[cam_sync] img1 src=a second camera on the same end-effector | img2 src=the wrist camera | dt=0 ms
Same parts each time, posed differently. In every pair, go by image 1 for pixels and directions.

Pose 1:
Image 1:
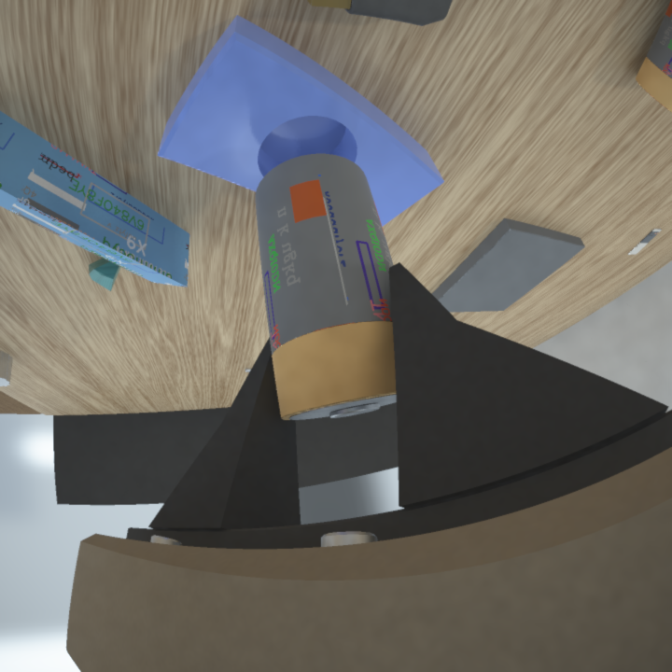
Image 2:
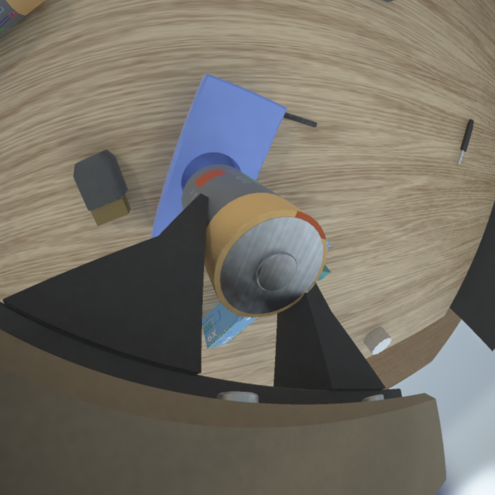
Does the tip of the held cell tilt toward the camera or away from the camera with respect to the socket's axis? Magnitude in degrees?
5° toward
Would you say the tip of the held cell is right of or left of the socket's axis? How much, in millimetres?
1 mm left
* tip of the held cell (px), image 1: (311, 194)
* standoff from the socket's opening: 20 mm

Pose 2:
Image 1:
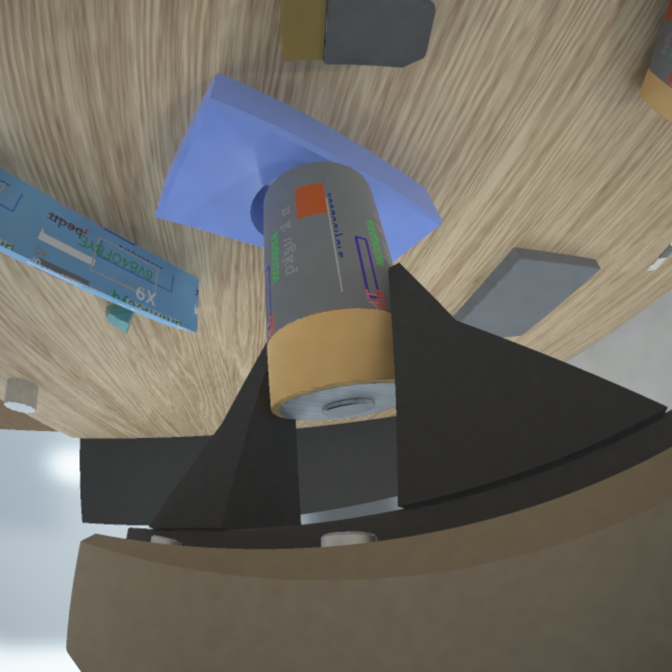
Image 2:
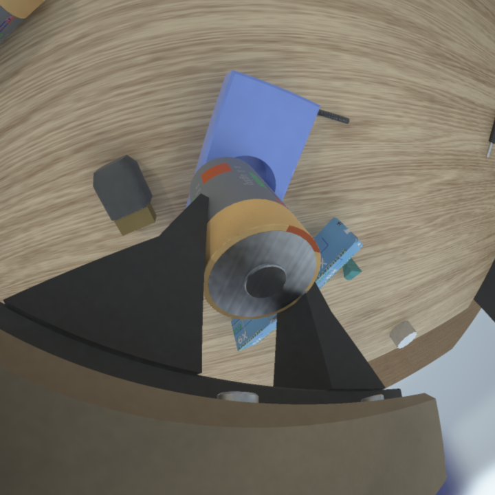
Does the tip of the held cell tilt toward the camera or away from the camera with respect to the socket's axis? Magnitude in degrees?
1° toward
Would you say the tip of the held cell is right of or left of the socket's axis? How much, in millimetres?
6 mm right
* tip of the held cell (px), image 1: (318, 204)
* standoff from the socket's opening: 8 mm

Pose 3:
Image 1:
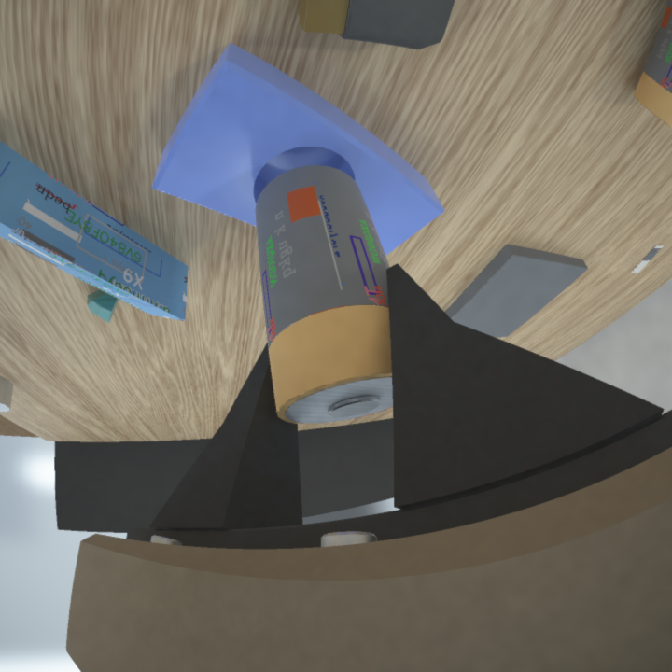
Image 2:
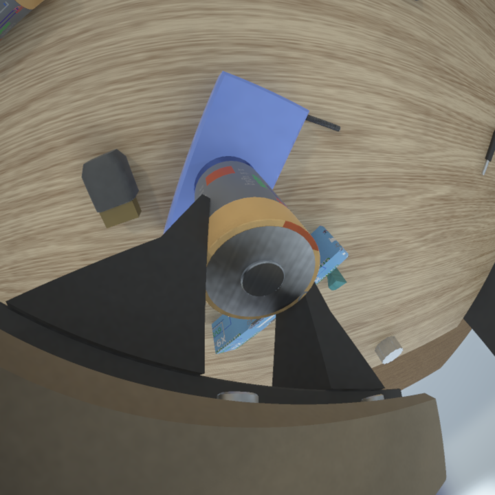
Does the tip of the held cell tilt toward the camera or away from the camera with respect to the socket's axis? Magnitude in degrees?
0°
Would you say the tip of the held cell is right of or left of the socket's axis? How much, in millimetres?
0 mm
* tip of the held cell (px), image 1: (309, 208)
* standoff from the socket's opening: 10 mm
